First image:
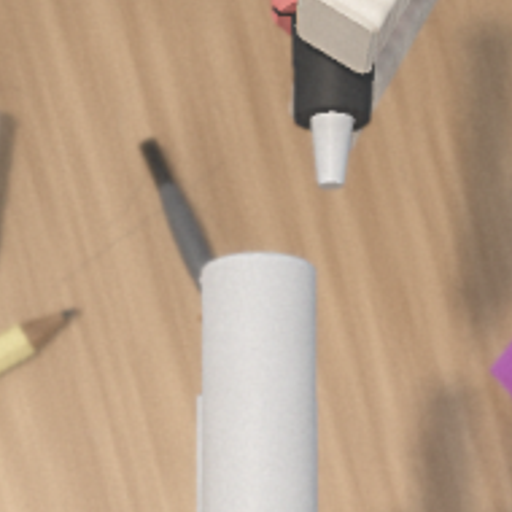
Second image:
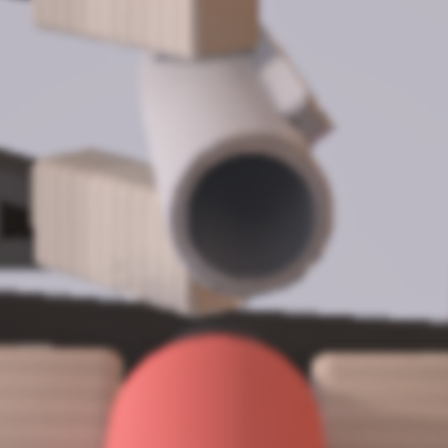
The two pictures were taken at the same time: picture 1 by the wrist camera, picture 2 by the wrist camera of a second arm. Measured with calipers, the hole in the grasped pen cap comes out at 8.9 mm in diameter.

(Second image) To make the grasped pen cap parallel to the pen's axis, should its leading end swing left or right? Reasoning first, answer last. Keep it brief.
Leading end at x=250, y=217
50 mm back along its center line: x=201, y=90
If it were straight, that would be at x=244, y=79
The difference has a component of 42.6 px left
At about 10.97 px/mm, that's 42.6 / 10.97 = 3.9 mm
Its back end leans asin(3.9 / 50) = 4° that way, so its leading end points right
Answer: Left
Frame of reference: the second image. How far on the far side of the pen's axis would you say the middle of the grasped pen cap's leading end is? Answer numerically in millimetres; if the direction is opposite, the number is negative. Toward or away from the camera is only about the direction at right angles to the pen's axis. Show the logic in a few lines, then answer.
The second image: leading end at x=250, y=217, pen at x=217, y=348
The first image: leading end at x=259, y=269, pen at x=330, y=186
Let g be the gap along the axis, d the offset away from the second image's camera, and s the offset to the right in the second image
s ≈ 2.3 mm
In the second image it looks 8.9 mm out along the axis: 0.31 g - 0.95 d + 0.03 s = 8.9
In the first image it looks 7.8 mm out along the axis: 0.96 g + 0.02 d + 0.28 s = 7.8
Solving: g = 7.6 mm, d = -6.8 mm
Answer: -6.8
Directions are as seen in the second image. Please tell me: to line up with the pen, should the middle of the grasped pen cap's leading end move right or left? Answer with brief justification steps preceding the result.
Leading end at x=250, y=217, pen at x=217, y=348
Gap along the axis ≈ 7.6 mm
Pushed straight on, it lands at x=252, y=247
Its miss has a component of 35.8 px right
Scale that way ≈ 15.63 px/mm
Offset = 35.8 / 15.63 = 2.3 mm
Answer: Left
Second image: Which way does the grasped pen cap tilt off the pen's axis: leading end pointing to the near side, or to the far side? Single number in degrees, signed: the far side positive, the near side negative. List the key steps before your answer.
Leading end at x=250, y=217
50 mm back along its center line: x=201, y=90
If it were straight, that would be at x=244, y=79
The difference has a component of 9.6 px to the far side
At about 10.93 px/mm, that's 9.6 / 10.93 = 0.9 mm
Its back end leans asin(0.9 / 50) = 1° that way, so its leading end points to the near side
Answer: -1
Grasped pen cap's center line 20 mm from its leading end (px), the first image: x=259, y=471
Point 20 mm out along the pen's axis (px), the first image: x=326, y=394
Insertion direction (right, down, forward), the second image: [0.00, 0.34, -0.94]
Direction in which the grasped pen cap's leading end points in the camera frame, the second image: [0.08, 0.32, -0.94]
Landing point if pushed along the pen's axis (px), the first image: x=260, y=191
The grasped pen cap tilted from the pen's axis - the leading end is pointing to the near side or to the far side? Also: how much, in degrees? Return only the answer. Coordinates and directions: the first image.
Far side, 4 degrees
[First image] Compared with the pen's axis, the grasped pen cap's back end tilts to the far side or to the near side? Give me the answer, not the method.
Near side
